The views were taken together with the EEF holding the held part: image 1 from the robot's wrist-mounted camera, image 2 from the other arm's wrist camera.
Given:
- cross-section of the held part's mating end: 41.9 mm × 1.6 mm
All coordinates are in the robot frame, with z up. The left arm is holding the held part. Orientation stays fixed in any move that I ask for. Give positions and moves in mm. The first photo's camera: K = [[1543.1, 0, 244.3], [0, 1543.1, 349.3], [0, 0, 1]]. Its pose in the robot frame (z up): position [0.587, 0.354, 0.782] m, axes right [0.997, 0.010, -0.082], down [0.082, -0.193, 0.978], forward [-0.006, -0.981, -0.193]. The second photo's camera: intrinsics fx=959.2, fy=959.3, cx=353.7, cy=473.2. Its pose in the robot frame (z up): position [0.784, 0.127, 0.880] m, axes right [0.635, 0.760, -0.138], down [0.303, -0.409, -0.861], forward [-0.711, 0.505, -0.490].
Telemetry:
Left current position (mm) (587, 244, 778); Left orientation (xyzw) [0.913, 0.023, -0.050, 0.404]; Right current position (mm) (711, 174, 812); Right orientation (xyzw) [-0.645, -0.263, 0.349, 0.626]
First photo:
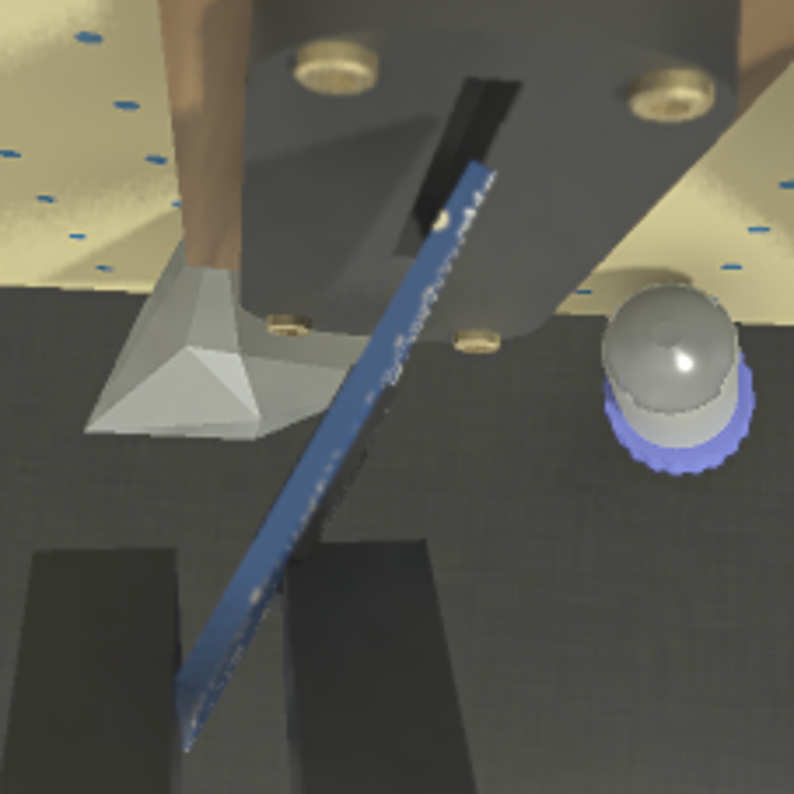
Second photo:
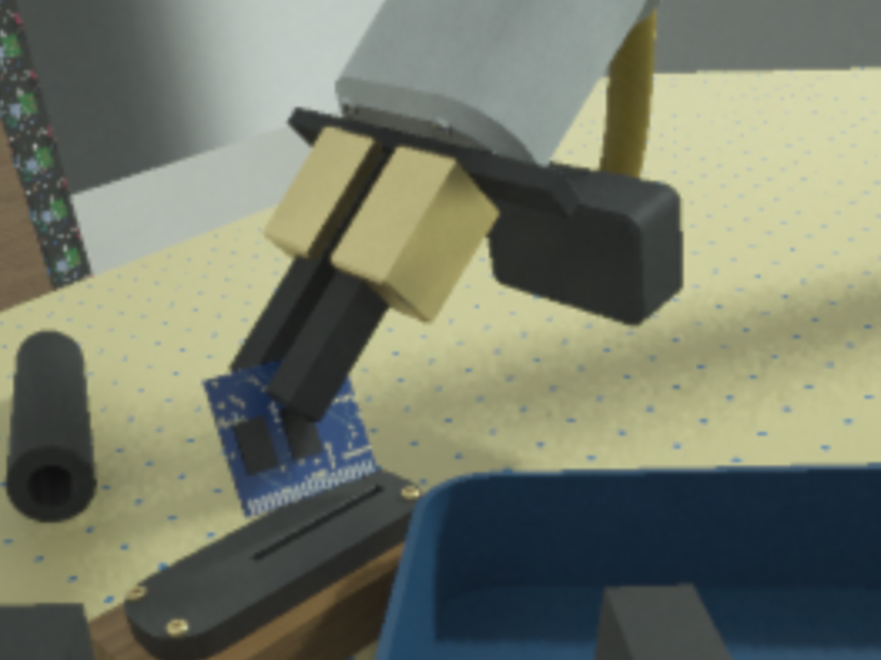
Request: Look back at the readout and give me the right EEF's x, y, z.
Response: (711, 174, 812)

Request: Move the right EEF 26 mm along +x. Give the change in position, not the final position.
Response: (26, 0, 0)
